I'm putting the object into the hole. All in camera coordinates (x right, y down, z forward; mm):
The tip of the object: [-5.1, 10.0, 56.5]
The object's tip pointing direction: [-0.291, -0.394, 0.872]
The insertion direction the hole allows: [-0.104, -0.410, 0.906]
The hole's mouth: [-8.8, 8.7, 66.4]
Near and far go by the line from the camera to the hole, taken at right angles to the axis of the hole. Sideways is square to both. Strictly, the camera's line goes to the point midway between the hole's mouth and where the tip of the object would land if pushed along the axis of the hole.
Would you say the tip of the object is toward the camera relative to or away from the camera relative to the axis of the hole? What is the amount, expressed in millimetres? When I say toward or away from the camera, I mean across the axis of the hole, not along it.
toward, 3.0 mm
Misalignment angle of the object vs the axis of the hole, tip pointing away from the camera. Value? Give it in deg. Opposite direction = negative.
1
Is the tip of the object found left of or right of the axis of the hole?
right
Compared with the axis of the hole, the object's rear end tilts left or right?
right
